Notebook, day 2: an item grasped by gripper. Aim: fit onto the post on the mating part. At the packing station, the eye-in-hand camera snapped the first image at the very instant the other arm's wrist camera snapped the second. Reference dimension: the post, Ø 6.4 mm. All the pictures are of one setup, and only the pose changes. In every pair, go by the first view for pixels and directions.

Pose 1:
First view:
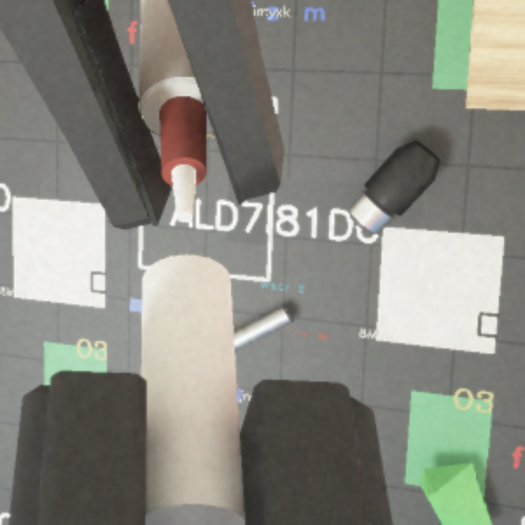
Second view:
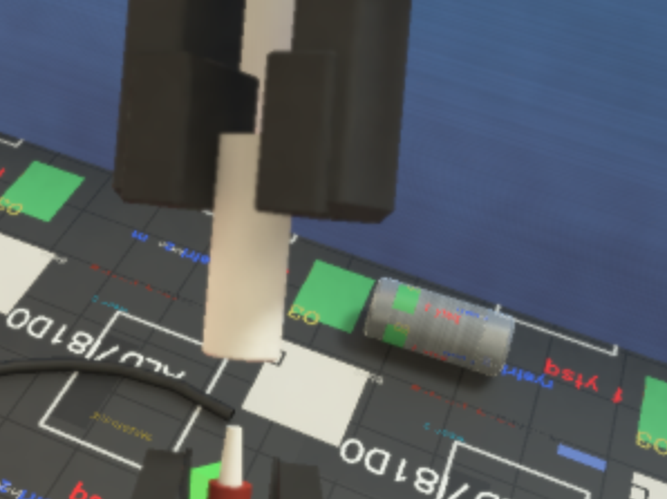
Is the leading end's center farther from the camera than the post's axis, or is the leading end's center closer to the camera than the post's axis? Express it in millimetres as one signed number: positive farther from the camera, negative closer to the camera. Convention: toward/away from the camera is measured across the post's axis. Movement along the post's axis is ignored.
0.0
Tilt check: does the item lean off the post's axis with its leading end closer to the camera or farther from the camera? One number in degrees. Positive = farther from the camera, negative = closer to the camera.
0.0
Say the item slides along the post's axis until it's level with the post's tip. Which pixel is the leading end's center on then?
(185, 217)

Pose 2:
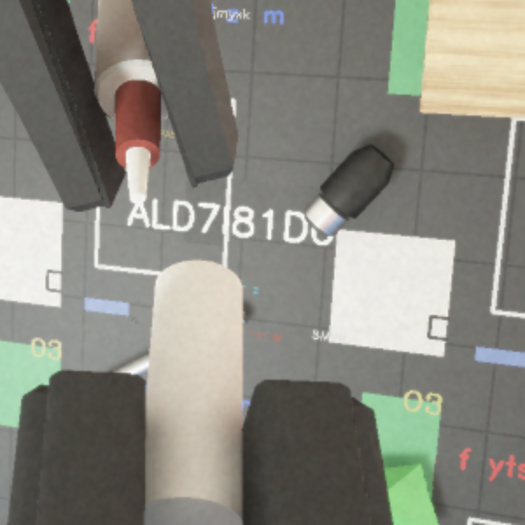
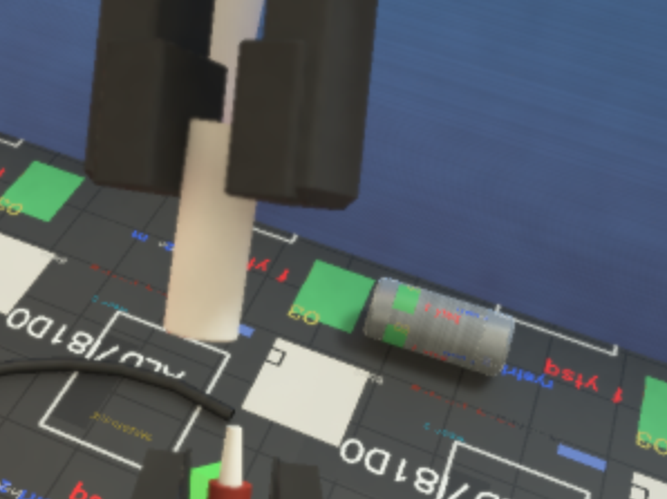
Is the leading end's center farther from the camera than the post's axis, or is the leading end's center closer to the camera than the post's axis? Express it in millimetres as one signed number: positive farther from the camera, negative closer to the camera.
3.1
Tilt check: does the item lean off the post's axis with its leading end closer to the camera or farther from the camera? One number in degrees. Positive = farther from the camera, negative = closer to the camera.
3.6
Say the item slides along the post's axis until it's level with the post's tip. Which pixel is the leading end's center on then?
(194, 213)

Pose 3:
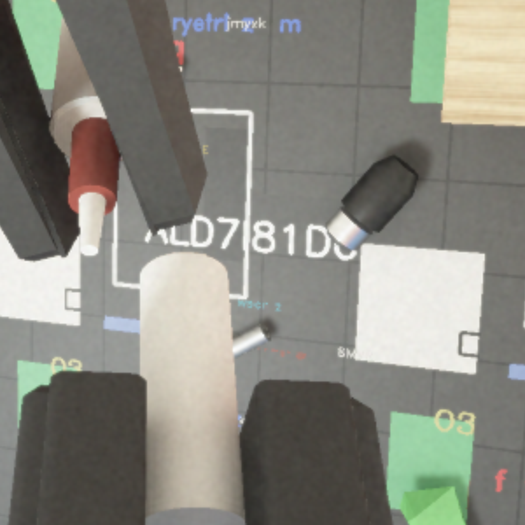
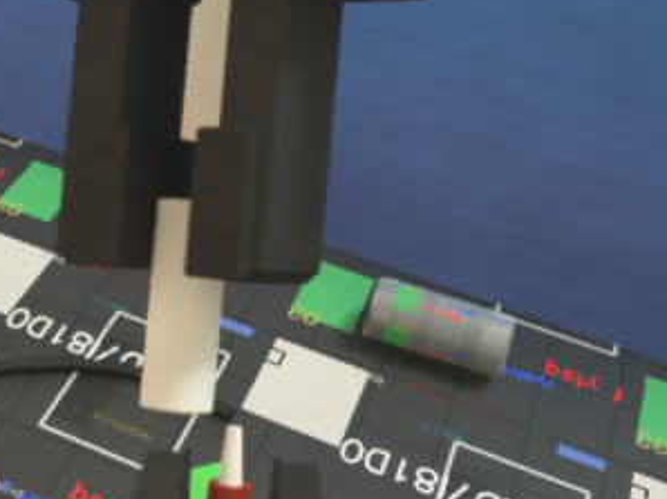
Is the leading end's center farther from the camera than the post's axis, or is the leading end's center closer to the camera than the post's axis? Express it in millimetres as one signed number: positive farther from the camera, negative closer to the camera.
3.9
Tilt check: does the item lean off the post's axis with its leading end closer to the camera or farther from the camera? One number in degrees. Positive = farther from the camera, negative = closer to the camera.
-2.6
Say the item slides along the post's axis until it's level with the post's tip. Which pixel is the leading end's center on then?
(183, 273)

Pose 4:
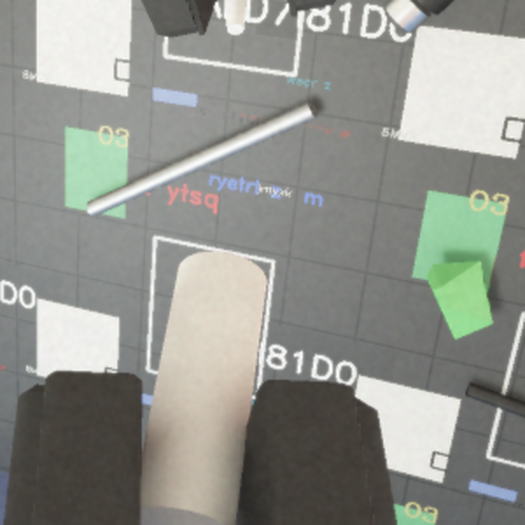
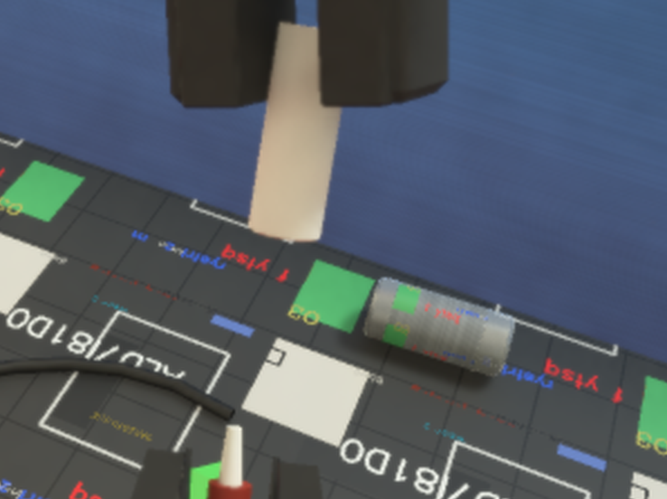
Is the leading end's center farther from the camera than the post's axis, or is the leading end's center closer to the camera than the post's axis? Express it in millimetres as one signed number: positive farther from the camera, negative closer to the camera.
11.7
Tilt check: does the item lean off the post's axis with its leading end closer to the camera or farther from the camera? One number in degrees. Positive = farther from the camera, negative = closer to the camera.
9.4
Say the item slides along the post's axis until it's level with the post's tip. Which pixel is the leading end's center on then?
(225, 86)

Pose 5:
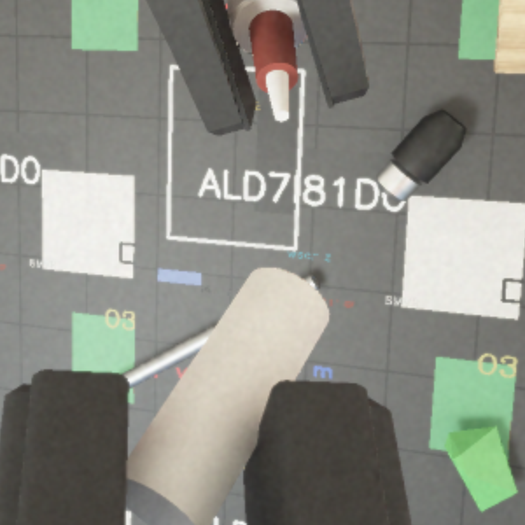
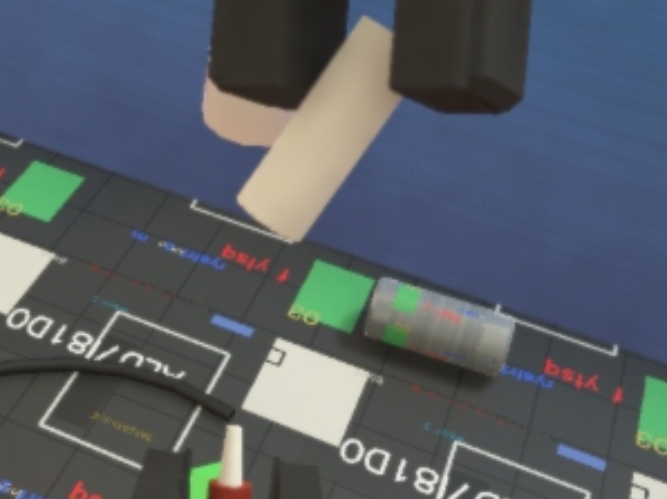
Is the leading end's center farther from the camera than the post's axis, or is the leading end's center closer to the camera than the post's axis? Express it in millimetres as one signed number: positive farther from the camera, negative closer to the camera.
1.8
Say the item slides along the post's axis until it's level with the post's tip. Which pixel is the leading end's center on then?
(270, 127)

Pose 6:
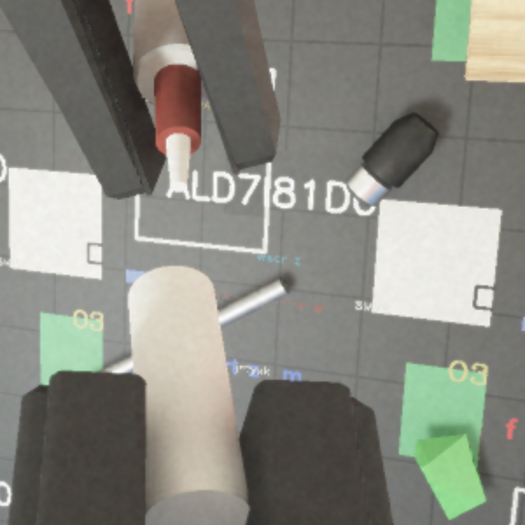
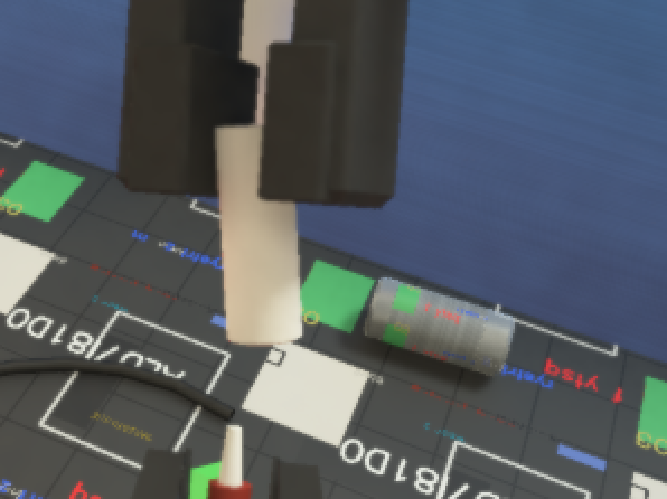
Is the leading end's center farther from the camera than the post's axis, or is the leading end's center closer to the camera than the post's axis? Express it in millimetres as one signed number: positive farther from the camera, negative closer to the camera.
5.8
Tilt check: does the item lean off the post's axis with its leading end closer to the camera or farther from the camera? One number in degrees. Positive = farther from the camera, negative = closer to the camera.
9.5
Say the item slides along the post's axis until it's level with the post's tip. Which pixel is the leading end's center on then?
(170, 216)
